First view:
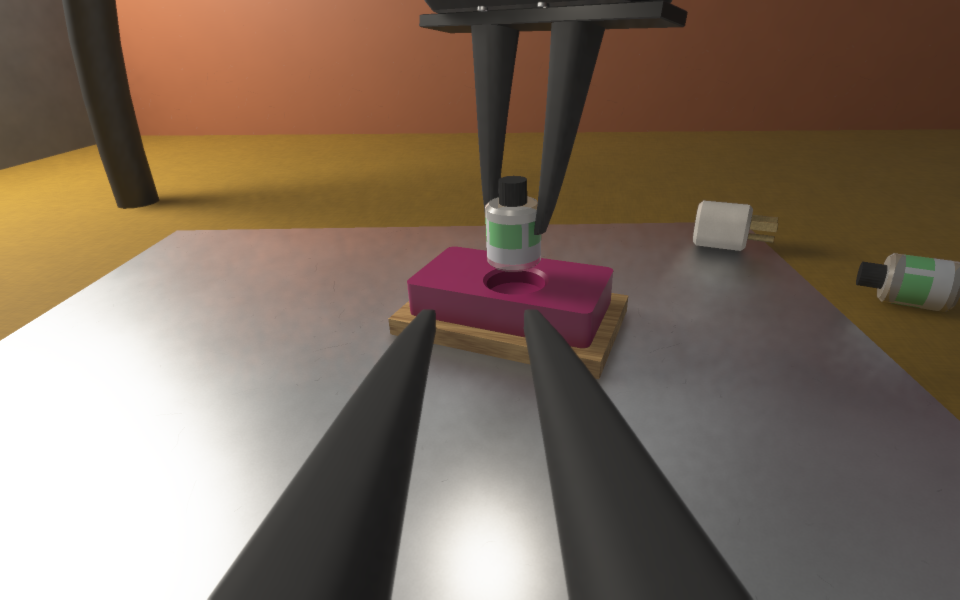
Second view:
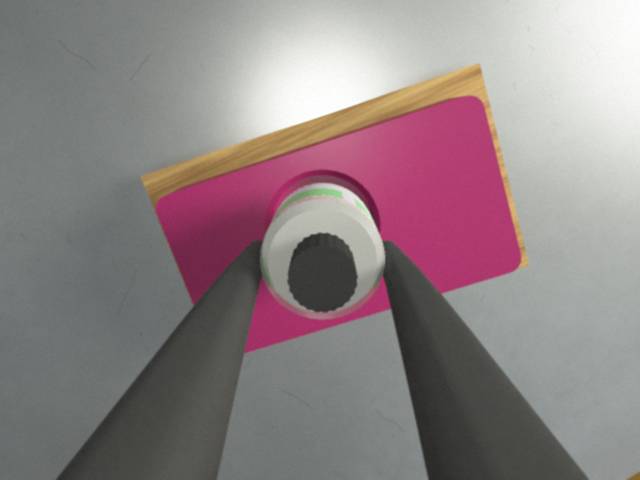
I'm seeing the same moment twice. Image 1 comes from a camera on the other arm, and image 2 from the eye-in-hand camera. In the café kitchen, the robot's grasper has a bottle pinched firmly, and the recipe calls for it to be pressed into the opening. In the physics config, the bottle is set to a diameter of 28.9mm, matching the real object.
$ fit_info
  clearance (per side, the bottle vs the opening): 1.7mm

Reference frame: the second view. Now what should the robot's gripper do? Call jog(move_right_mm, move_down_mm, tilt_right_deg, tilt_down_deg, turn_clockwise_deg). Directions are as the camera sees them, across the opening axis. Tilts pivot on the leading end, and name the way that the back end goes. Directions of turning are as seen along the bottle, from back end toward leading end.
jog(0.0, 1.2, 0, 0, 0)
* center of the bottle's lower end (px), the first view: (514, 262)
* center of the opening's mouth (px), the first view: (515, 279)
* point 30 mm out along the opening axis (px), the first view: (515, 228)
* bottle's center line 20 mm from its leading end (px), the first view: (513, 227)
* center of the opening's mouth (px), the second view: (322, 227)
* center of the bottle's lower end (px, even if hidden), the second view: (322, 231)
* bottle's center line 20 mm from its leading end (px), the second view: (322, 248)
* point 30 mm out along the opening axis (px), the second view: (322, 252)
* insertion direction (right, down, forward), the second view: [0.00, -0.22, 0.97]
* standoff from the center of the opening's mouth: 11 mm
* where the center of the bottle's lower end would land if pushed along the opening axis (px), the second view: (322, 223)
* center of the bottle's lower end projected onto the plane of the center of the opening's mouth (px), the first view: (514, 280)
